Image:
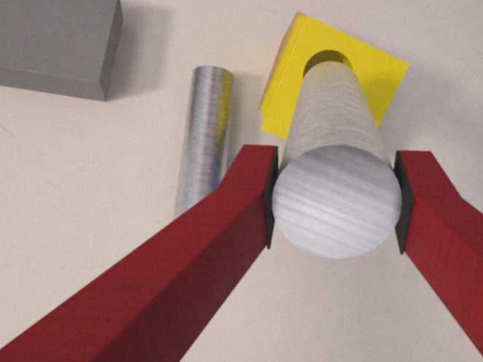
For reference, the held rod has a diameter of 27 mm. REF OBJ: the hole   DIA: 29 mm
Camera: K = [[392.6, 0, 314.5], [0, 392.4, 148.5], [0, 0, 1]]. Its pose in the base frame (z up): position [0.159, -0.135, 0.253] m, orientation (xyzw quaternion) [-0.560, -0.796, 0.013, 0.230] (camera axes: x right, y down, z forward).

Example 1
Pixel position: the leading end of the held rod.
(330, 91)
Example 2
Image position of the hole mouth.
(328, 76)
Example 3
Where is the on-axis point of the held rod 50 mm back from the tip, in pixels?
(332, 126)
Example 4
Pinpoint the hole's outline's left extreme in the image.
(303, 76)
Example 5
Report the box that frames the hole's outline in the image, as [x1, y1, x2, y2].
[303, 49, 353, 101]
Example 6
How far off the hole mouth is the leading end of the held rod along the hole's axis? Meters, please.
Can't tell exactly from nearly end-on: probably 0.0350 to 0.0590 m. A look from the side would help.
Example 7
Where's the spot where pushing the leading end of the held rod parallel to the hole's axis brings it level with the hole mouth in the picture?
(316, 75)
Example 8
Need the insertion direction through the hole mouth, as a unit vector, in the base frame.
[-0.62, -0.02, -0.79]
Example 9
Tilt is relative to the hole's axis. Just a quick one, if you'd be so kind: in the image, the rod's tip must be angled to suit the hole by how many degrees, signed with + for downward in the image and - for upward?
+2°
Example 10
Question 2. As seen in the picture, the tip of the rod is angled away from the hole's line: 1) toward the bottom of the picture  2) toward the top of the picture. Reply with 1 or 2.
2
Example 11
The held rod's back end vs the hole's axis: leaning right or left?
Left
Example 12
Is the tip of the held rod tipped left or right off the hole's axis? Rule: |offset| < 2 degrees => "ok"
Right
